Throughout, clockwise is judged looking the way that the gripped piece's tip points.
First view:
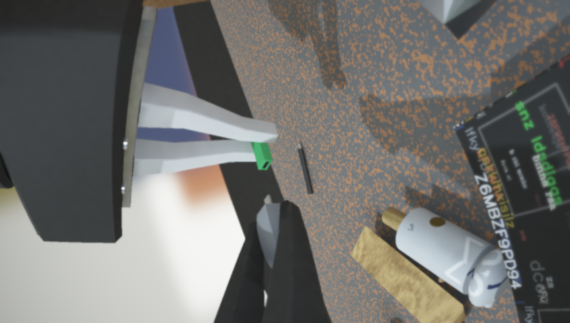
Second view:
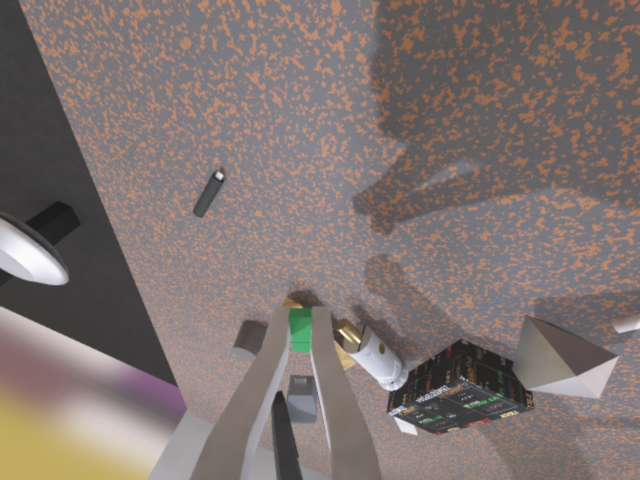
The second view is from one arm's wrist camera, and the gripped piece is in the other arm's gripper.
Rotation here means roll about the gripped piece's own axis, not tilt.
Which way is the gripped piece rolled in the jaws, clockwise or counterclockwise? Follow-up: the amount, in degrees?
Counterclockwise, 23 degrees
